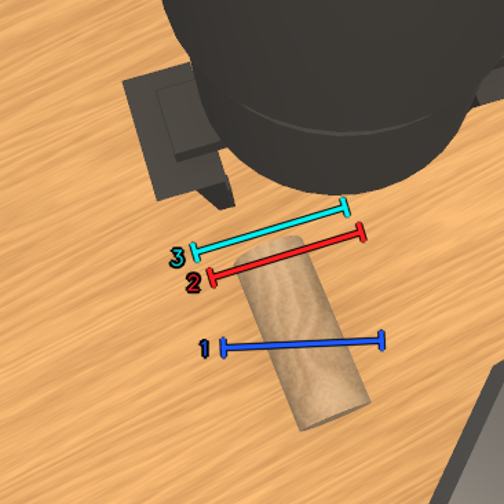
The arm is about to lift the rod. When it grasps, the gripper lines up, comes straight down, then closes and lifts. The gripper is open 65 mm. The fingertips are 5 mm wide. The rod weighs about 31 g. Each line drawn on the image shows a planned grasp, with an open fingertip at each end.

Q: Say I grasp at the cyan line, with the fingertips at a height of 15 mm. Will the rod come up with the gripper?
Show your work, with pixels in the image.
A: Open fingertips: [195, 252] and [345, 207]
Way in: clear.
Between the pads: nothing. They close 6 mm to the side of it.
Answer: No
